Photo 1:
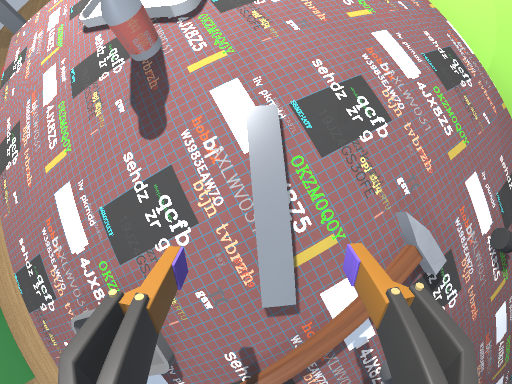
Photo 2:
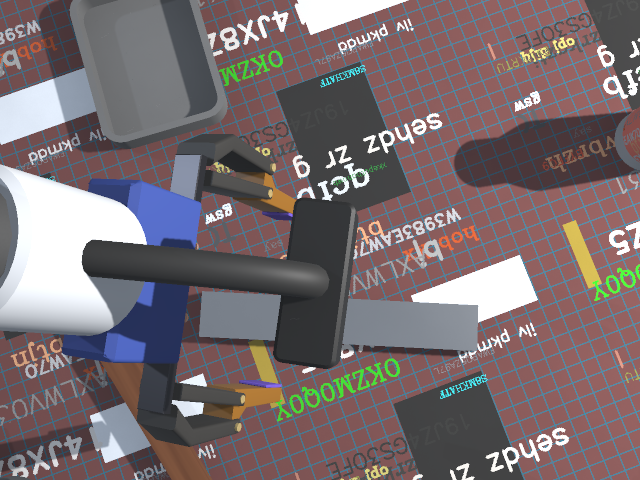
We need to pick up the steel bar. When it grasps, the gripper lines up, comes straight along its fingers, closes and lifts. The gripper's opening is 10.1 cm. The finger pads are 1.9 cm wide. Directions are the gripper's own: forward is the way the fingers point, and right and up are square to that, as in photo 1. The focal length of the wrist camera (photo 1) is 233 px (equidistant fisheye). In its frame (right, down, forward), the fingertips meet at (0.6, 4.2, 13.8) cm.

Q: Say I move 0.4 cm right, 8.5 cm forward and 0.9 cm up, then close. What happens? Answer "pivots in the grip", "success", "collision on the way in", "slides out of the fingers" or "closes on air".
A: success

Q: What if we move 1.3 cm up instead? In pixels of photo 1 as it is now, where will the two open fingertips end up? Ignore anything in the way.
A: (182, 241) and (348, 238)

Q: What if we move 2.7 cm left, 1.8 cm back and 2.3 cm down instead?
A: (146, 299) and (304, 305)

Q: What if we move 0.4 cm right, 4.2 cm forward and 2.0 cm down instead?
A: (207, 251) and (329, 249)

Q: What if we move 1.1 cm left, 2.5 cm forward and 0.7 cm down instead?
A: (182, 247) and (319, 247)

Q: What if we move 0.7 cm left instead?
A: (175, 258) and (334, 257)

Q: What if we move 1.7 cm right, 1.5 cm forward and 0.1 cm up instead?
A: (215, 246) and (360, 241)

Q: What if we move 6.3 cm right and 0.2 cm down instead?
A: (286, 263) and (419, 250)

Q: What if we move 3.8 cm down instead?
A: (195, 301) and (335, 299)
